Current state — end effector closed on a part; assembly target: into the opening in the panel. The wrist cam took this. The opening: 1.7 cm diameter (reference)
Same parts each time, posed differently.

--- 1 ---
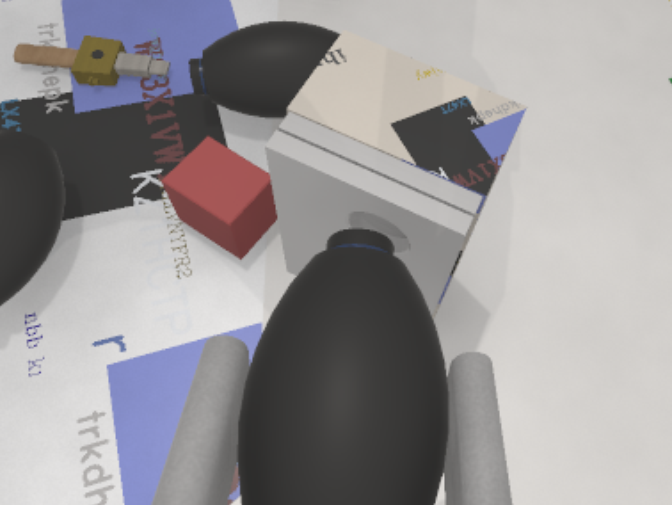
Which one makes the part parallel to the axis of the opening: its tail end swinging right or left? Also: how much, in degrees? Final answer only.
22° left
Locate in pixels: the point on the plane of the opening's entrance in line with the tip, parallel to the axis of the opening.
(378,211)
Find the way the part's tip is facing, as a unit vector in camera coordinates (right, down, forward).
[0.03, -0.88, 0.47]

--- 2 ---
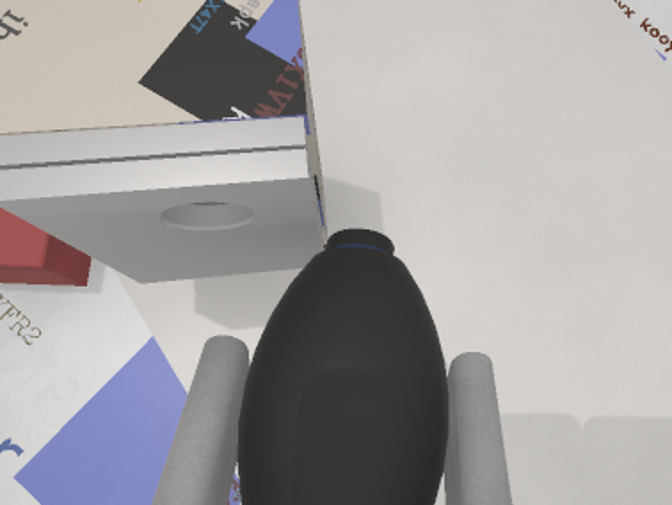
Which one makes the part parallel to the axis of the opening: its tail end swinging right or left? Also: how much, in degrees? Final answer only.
11° right
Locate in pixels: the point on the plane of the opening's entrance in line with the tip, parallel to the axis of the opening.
(359,227)
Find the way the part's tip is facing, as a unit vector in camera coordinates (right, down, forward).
[0.03, -0.88, 0.47]

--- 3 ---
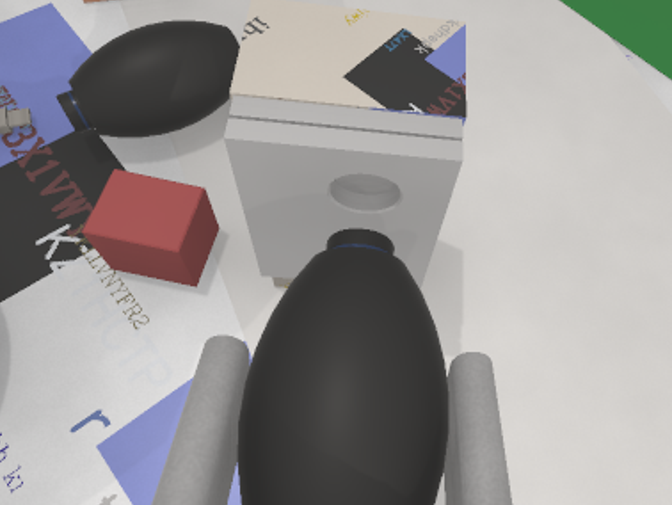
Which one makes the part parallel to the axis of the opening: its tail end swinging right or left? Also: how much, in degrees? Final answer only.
0°
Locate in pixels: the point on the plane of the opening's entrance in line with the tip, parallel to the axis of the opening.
(364,194)
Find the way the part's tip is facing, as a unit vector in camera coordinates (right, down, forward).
[0.03, -0.88, 0.47]

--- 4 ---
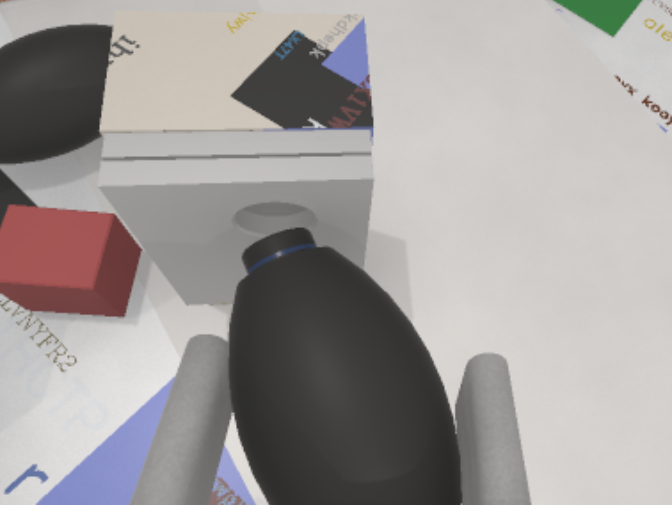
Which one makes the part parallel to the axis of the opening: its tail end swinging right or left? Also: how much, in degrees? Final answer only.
21° left
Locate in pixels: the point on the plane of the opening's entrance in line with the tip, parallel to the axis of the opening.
(275,221)
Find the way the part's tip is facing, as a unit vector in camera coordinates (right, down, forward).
[-0.41, -0.89, 0.19]

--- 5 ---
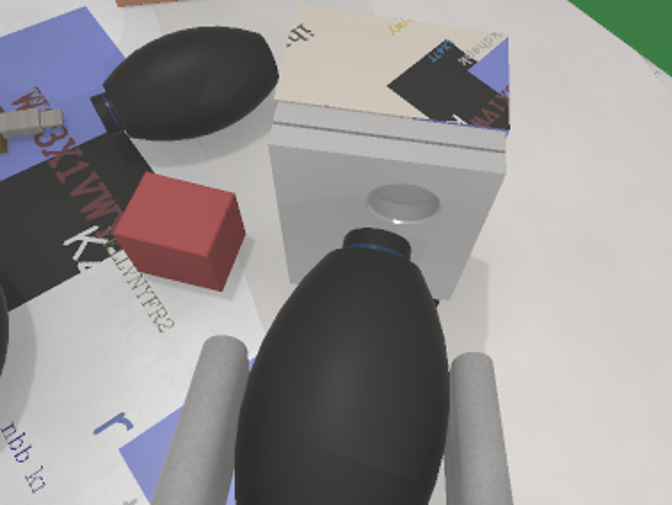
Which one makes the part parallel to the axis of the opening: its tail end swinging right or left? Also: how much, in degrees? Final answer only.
4° right
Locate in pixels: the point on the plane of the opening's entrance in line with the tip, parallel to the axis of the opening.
(382,199)
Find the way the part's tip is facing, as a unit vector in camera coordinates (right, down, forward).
[0.14, -0.90, 0.41]

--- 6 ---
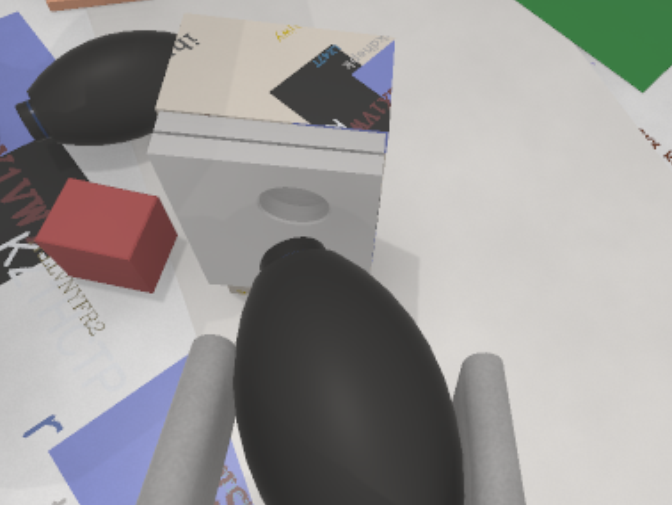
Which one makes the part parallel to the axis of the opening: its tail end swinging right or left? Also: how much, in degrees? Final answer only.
22° left
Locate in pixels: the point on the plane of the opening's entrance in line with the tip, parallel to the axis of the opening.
(299,203)
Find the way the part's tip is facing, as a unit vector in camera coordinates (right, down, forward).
[-0.39, -0.77, 0.51]

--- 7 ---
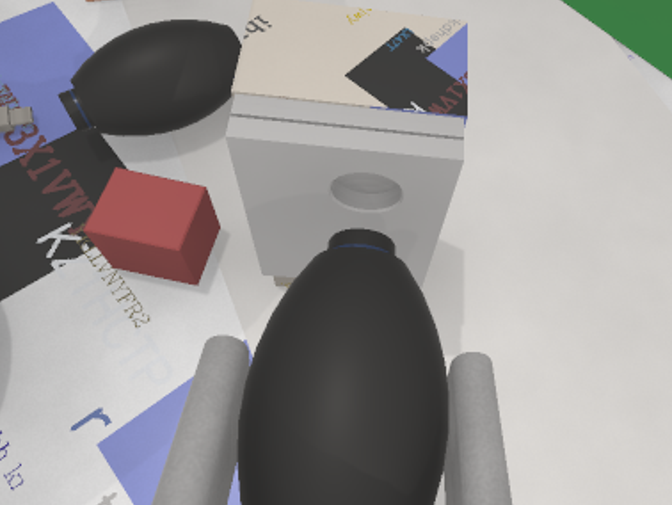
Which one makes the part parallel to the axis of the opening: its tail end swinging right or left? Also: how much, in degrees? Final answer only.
0°
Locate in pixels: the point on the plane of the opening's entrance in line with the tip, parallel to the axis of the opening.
(366,194)
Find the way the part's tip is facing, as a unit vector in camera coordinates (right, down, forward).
[0.04, -0.88, 0.47]

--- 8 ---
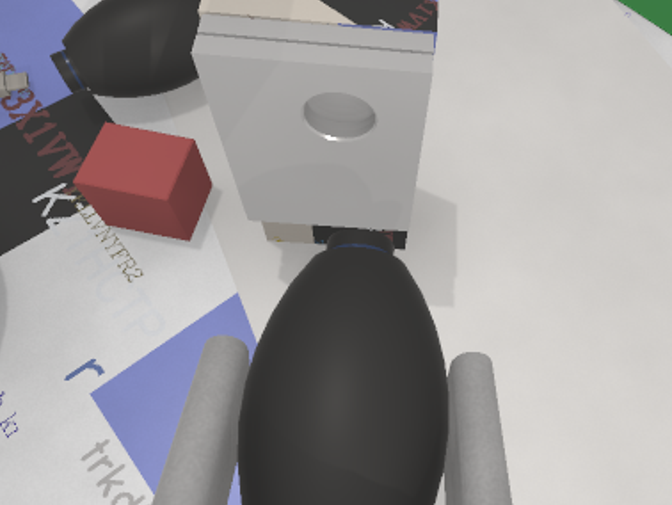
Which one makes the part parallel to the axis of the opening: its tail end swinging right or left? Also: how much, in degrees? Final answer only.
0°
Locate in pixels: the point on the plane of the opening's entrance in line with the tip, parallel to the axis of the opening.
(369,143)
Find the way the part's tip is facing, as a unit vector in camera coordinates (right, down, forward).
[0.03, -0.88, 0.47]
